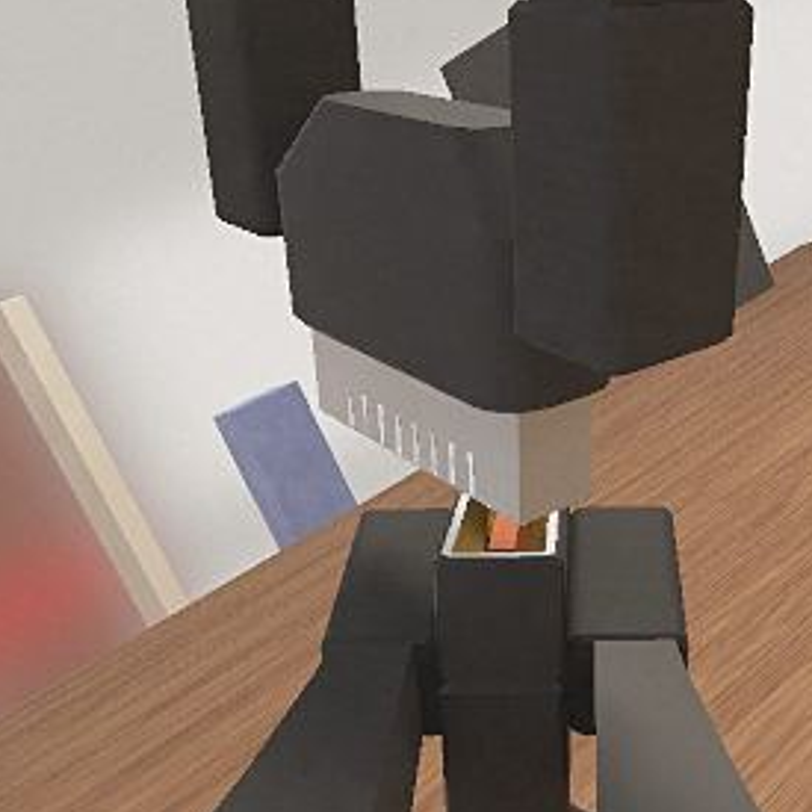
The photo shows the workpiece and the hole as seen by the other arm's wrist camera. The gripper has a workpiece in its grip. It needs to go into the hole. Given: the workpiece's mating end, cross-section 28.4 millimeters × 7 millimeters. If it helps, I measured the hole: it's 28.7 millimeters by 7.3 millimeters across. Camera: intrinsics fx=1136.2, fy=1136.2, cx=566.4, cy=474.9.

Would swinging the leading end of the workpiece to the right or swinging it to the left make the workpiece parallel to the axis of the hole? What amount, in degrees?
0°
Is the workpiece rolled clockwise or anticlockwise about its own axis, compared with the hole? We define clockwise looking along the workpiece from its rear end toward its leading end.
anticlockwise
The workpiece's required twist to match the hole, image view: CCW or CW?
CW
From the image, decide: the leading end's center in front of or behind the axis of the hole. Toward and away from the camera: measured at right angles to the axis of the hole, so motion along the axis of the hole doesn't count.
in front
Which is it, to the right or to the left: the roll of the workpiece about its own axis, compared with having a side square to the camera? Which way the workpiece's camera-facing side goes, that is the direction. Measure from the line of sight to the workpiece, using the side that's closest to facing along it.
right
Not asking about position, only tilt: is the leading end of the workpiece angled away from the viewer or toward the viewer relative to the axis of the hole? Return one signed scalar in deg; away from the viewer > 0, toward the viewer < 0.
10
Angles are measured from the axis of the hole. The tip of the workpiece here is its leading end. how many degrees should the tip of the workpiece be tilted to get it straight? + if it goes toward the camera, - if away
+10°
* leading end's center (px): (444, 451)
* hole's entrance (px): (510, 496)
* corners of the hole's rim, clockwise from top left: (483, 454), (555, 453), (545, 552), (450, 553)
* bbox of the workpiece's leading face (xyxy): [318, 392, 593, 528]
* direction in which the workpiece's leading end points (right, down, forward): [0.00, 0.90, 0.44]
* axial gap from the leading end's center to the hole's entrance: 0.61 cm
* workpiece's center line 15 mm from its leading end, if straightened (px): (435, 265)
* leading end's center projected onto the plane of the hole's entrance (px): (448, 522)
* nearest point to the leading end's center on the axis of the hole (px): (507, 430)
